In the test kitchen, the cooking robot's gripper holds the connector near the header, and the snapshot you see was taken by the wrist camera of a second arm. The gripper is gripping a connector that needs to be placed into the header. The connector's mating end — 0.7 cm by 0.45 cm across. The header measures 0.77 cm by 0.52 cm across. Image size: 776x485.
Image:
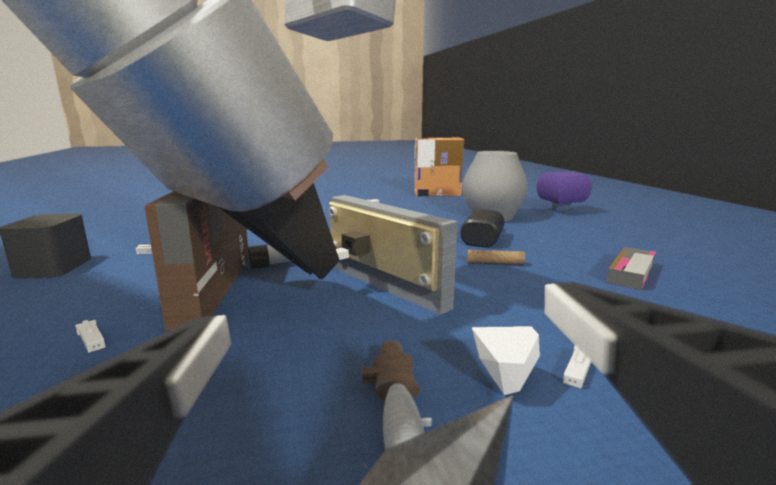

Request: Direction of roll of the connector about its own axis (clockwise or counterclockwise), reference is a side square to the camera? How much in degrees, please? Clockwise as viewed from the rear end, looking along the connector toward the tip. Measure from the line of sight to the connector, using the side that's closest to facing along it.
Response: Can't tell exactly from this view: probably between 41° clockwise and 5° clockwise. A closer look or another angle would help.

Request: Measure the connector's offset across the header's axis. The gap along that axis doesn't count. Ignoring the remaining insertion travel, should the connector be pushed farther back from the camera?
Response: No.

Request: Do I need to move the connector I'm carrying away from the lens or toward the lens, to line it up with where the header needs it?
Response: I need to move it toward the lens.

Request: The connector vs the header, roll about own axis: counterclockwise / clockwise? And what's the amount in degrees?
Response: Can't tell exactly from this view: probably between 16° clockwise and 19° counterclockwise. A closer look or another angle would help.
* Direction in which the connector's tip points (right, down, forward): [0.75, -0.19, 0.63]
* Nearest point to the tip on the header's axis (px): (345, 245)
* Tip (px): (345, 252)

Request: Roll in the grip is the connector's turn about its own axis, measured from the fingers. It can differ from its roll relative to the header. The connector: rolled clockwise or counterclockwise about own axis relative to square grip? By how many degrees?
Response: Hard to tell from this view: somewhere between 16° clockwise and 20° counterclockwise. A closer look or another angle would help.
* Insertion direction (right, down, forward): [0.74, -0.20, 0.65]
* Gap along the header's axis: 2.3 mm
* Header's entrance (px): (348, 244)
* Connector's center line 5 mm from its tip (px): (338, 254)

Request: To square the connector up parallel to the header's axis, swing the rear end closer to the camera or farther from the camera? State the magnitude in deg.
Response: 1° closer
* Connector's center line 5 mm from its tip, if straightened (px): (338, 254)
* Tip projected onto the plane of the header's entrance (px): (348, 251)

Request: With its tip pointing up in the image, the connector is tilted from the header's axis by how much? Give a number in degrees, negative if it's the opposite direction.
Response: -1
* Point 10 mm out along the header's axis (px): (335, 248)
